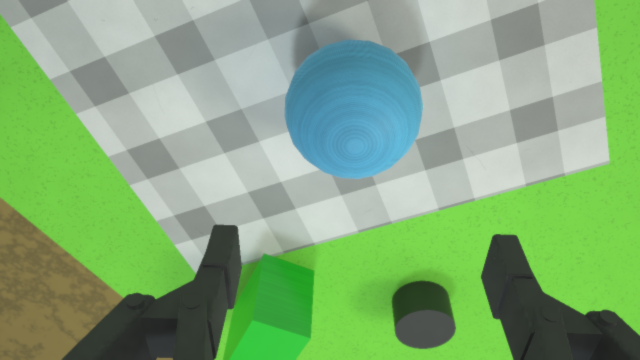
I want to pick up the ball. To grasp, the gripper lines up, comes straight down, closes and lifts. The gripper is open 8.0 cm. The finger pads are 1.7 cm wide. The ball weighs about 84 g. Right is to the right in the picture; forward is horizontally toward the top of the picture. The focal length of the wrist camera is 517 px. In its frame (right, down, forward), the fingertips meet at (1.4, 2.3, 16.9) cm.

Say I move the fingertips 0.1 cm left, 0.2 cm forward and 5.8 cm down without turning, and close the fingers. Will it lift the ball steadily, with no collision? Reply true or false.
false

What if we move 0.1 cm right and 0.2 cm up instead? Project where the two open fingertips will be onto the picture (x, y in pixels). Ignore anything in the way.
(241, 251) and (488, 259)

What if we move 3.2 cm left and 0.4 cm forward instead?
(140, 237) and (387, 245)
